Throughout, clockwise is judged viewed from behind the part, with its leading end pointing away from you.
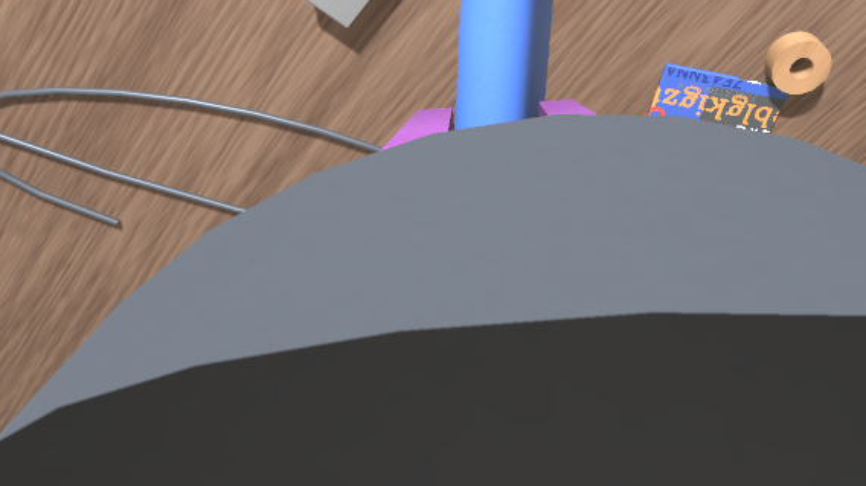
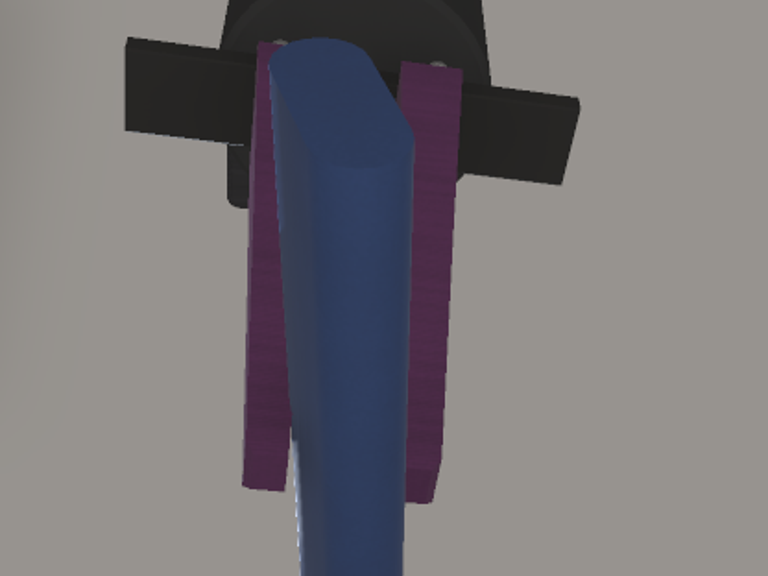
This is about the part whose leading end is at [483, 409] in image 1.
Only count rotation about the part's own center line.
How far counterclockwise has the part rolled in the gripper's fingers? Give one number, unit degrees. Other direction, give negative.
-18
